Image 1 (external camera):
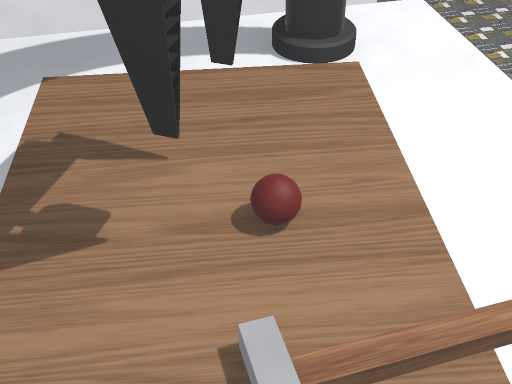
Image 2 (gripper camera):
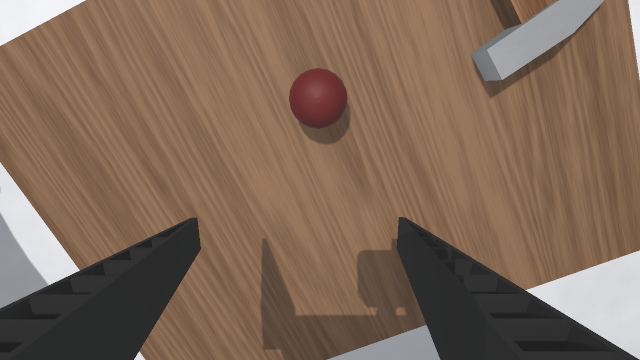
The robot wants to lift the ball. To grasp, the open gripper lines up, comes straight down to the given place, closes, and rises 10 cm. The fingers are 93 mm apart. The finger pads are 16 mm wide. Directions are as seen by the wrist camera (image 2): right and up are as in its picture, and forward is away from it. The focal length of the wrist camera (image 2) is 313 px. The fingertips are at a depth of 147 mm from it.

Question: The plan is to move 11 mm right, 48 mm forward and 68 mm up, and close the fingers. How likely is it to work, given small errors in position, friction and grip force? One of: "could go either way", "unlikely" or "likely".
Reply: likely

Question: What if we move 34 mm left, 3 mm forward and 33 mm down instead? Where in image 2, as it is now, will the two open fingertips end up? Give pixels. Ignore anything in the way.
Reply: [131, 301] and [325, 301]

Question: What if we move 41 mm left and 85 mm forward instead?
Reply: [188, 213] and [313, 213]

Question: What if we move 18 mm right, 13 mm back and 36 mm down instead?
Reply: [230, 322] and [447, 322]

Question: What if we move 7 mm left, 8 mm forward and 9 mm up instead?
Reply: [191, 212] and [378, 212]

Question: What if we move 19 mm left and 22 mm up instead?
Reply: [158, 186] and [357, 185]

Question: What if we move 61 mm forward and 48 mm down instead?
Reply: [234, 289] and [374, 289]
